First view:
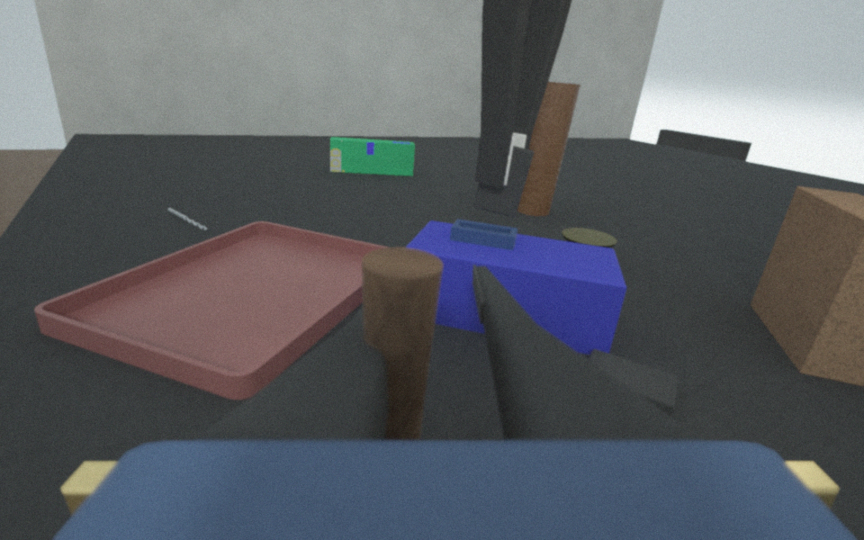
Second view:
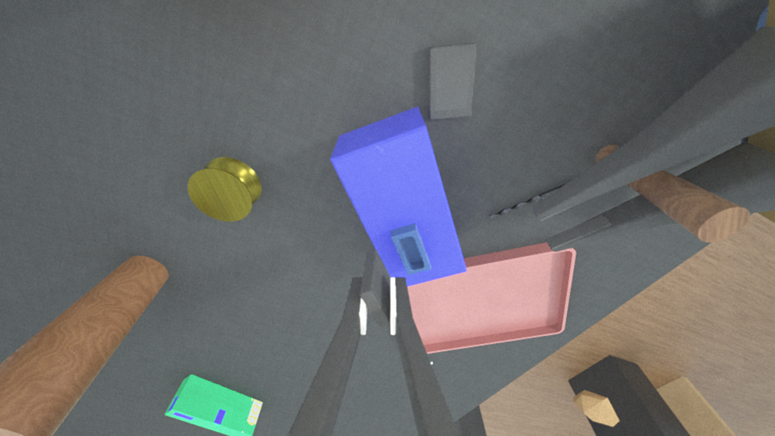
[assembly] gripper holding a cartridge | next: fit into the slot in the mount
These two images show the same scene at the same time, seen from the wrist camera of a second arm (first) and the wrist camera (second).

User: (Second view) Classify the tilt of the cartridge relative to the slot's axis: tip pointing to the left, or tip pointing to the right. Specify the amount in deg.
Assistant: 2° right
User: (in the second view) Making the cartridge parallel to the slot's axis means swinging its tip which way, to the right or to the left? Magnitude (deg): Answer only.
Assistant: 2° left
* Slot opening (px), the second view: (411, 254)
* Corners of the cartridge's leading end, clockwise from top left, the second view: (367, 252), (375, 249), (390, 278), (383, 280)
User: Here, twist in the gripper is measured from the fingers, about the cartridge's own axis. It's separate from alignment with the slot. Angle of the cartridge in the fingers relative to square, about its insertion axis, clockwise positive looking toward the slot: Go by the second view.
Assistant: -23°
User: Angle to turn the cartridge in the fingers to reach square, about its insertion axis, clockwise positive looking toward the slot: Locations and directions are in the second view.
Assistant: +23°
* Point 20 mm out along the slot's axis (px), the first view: (490, 188)
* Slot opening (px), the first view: (484, 227)
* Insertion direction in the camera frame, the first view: [-0.08, 0.92, 0.39]
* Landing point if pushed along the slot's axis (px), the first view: (493, 217)
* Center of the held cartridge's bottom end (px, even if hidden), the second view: (379, 265)
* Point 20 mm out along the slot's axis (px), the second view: (415, 279)
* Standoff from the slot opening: 3.7 mm
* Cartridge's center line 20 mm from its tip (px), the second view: (377, 288)
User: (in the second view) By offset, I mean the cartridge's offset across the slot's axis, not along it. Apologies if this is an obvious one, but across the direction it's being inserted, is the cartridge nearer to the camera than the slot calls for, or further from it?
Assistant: further
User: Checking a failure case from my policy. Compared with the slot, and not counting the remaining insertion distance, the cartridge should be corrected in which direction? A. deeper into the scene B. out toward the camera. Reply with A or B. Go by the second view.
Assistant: B
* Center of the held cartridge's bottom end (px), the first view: (494, 211)
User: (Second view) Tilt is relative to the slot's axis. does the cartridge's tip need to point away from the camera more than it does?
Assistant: no
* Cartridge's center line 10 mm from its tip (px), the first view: (498, 193)
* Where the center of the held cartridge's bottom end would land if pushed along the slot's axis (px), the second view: (379, 261)
